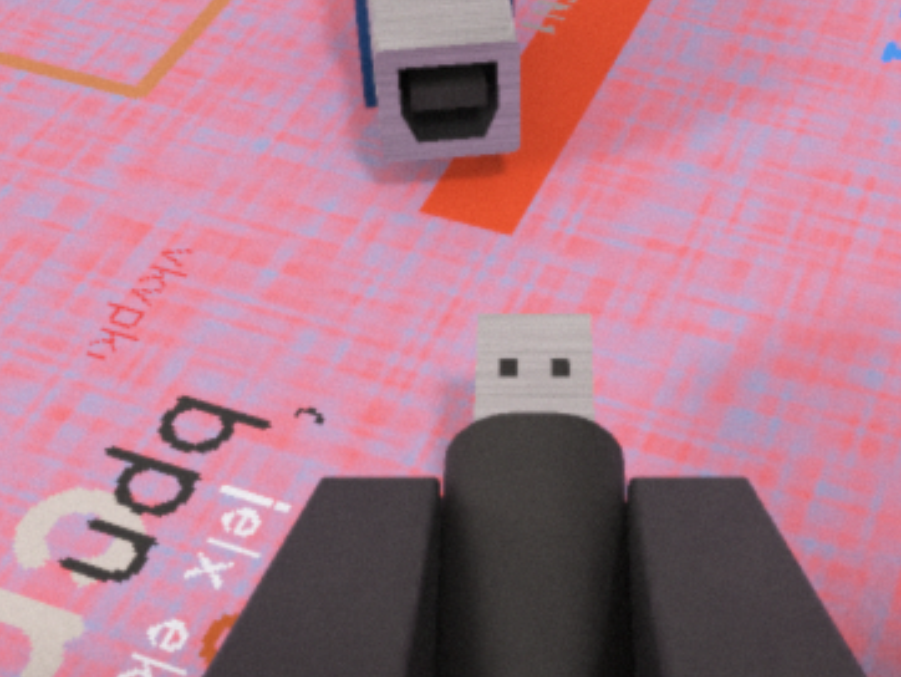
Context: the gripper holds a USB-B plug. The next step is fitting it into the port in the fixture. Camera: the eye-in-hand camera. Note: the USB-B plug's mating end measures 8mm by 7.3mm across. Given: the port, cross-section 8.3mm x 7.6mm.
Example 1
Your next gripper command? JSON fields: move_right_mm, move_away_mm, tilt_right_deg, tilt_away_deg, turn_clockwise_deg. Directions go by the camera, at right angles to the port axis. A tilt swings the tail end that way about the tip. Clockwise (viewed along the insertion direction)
{"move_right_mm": -3.4, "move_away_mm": 0.5, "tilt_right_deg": 7, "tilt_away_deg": 2, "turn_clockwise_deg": 0}
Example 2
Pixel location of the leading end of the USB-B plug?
[534, 348]
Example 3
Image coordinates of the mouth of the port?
[449, 103]
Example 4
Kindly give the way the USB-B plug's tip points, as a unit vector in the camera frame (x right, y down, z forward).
[0.00, -0.78, 0.63]
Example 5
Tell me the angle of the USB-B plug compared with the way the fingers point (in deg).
30.1
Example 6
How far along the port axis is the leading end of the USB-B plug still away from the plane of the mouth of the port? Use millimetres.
30.4 mm
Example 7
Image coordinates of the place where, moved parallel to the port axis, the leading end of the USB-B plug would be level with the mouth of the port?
[488, 92]
